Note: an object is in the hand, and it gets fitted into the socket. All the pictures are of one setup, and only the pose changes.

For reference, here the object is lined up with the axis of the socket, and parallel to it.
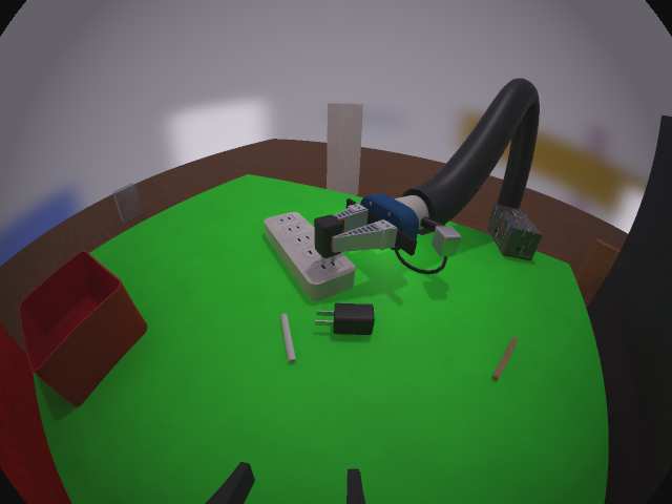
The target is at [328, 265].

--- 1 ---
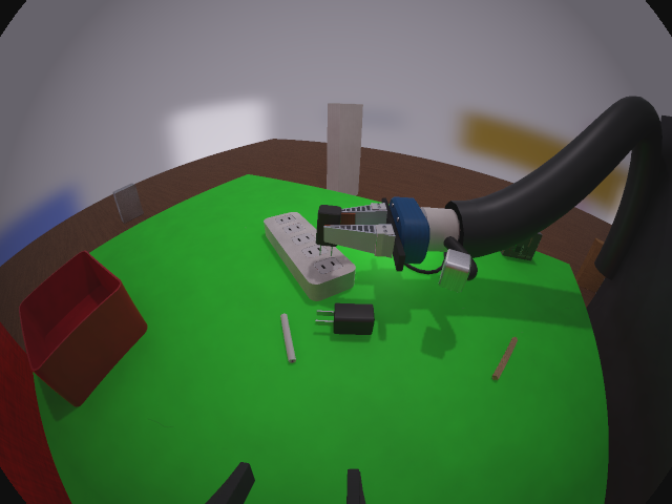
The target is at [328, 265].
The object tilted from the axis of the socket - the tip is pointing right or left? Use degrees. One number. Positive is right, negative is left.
-5

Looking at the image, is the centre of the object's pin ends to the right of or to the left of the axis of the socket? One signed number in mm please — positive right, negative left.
-2.7

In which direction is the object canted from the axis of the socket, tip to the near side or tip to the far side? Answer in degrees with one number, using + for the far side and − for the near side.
-3

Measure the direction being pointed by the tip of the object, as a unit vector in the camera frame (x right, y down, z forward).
[-0.10, 0.85, 0.51]

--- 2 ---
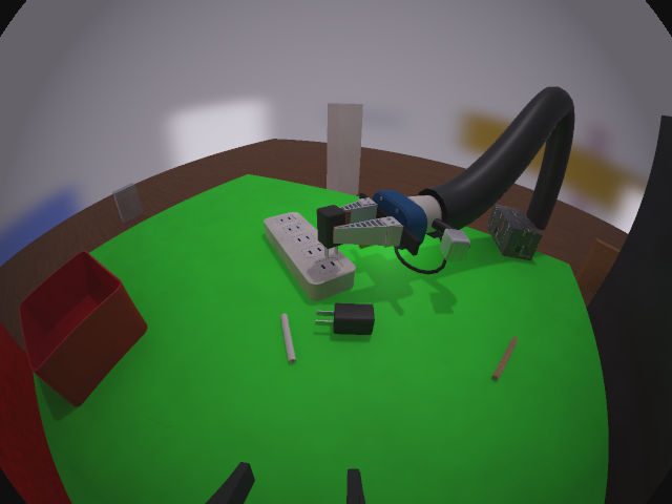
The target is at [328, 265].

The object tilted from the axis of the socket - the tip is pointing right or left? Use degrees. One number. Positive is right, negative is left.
1

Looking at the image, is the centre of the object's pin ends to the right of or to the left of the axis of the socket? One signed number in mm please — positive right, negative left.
3.8

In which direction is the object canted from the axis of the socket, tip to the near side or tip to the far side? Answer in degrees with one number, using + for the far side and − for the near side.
-2

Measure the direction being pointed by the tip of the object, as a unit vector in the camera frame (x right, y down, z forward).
[0.00, 0.84, 0.54]

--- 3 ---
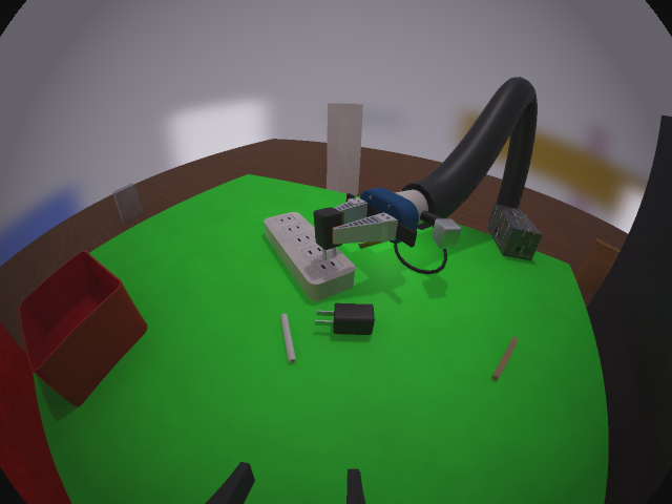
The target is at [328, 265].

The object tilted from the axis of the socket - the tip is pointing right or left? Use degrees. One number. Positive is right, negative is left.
3

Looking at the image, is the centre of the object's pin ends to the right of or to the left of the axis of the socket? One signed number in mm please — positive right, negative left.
1.9

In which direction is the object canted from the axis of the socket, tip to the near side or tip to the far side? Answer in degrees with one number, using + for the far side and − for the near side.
-6

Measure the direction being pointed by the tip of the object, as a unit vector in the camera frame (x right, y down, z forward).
[0.03, 0.88, 0.47]

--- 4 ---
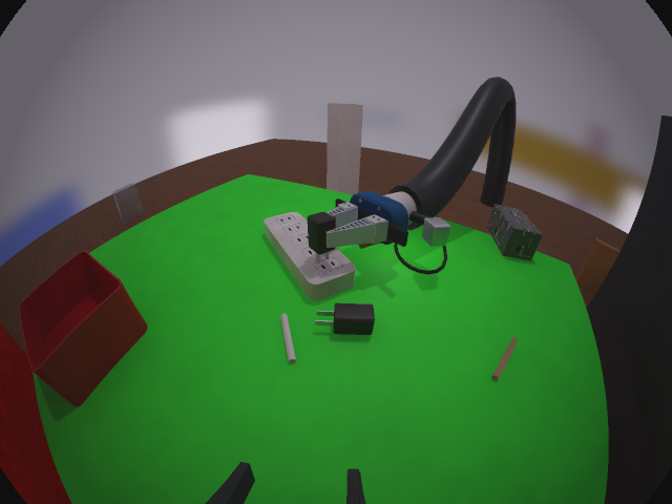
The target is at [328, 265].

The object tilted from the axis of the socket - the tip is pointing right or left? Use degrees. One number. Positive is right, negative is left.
1

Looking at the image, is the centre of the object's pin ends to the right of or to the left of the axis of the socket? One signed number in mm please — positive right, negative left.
-6.7

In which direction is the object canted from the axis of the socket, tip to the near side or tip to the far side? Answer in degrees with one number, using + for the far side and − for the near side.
-3

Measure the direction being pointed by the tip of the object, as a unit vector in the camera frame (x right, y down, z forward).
[-0.01, 0.85, 0.52]

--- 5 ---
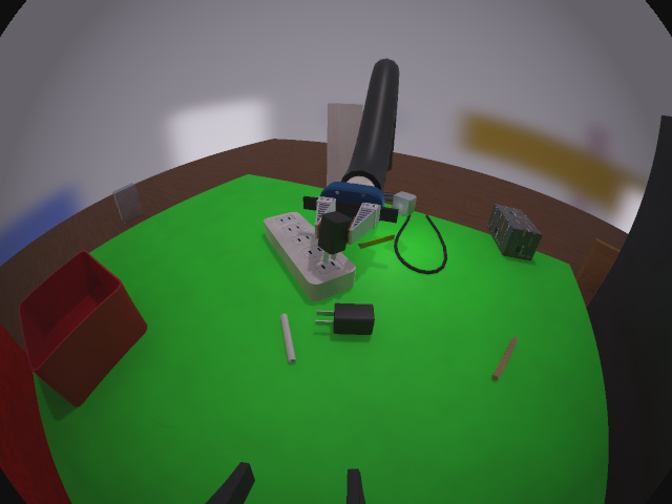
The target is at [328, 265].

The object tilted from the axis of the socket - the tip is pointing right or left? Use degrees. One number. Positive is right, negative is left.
-8

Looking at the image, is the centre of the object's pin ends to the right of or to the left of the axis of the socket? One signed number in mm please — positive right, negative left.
1.1

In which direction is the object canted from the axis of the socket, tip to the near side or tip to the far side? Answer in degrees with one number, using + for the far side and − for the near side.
-3

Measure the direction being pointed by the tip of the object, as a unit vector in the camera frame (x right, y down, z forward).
[-0.16, 0.85, 0.51]

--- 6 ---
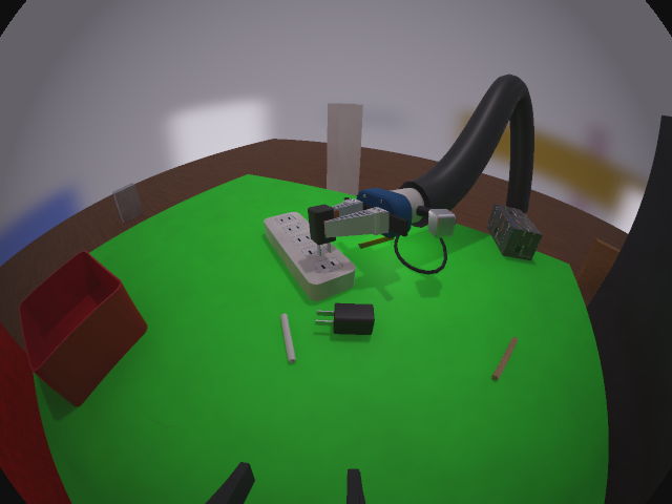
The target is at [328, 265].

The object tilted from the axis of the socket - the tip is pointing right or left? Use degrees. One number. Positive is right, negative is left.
5

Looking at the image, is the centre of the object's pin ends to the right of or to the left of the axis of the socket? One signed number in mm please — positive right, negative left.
-4.0

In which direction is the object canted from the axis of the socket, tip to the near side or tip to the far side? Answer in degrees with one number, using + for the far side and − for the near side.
-8

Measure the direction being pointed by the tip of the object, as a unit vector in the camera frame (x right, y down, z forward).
[0.06, 0.90, 0.44]

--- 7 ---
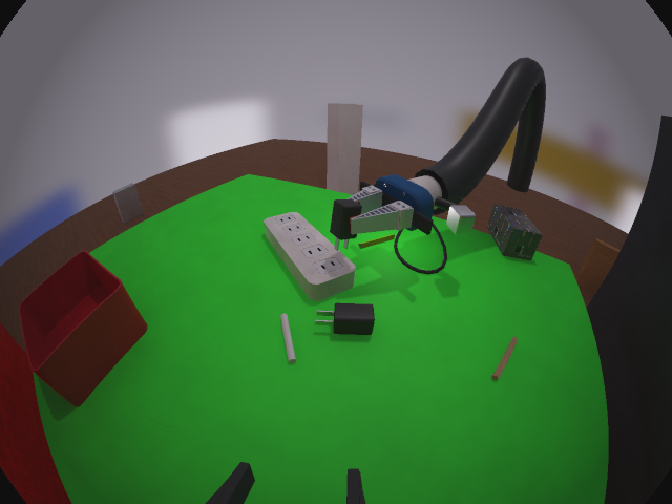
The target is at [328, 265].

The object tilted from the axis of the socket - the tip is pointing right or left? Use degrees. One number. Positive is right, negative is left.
-6

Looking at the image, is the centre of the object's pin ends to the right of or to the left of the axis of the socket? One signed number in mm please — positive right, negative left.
14.3

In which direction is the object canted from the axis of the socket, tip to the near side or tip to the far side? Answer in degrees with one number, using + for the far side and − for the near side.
-7

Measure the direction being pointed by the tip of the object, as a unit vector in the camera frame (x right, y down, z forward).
[-0.13, 0.88, 0.46]
